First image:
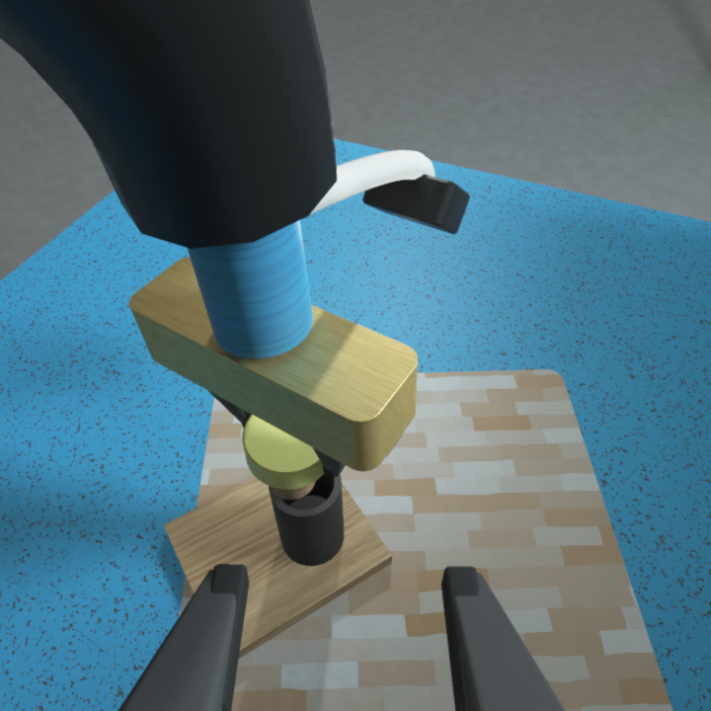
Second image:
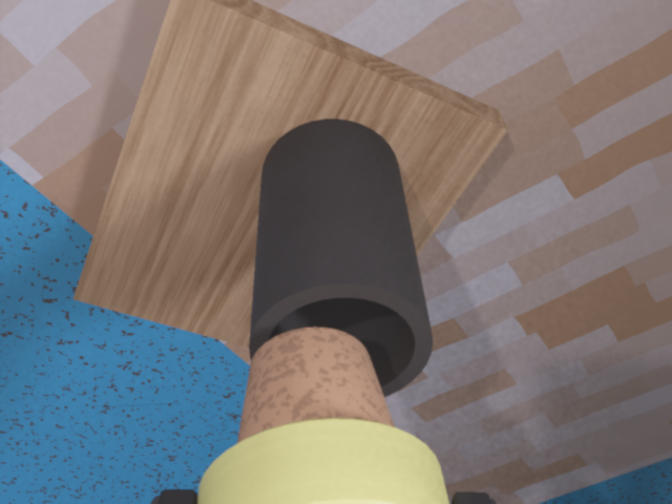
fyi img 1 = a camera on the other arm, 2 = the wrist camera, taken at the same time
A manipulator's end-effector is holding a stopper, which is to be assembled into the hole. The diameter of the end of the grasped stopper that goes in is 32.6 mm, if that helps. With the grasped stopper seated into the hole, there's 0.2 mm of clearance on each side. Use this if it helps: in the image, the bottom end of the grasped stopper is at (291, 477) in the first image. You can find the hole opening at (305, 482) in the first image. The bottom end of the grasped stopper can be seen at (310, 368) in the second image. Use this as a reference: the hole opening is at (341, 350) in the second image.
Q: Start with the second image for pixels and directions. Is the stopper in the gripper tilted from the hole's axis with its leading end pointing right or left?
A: left

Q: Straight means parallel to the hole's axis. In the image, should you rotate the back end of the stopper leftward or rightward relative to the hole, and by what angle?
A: Leftward, 3°

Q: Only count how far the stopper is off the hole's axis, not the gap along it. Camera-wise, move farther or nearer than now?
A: Nearer

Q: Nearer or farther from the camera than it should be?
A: farther

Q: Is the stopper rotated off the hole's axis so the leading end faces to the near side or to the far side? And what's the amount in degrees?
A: 0°

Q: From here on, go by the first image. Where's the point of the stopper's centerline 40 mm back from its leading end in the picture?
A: (288, 439)

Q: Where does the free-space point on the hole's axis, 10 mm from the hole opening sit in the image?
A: (303, 473)

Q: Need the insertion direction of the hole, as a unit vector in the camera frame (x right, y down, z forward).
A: [0.01, 0.67, 0.75]

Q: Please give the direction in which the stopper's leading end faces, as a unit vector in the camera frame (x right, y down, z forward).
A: [-0.04, 0.64, 0.76]

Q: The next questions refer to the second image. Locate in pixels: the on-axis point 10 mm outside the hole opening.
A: (343, 386)

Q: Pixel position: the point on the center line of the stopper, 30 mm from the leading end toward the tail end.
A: (321, 492)

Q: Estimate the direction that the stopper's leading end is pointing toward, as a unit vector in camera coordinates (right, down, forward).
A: [-0.10, -0.65, 0.75]

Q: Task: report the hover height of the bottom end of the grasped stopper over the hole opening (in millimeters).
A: 3 mm

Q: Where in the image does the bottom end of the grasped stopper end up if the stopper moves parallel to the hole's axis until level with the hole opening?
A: (310, 358)

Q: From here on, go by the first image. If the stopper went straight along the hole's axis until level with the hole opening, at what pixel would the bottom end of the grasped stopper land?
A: (292, 480)
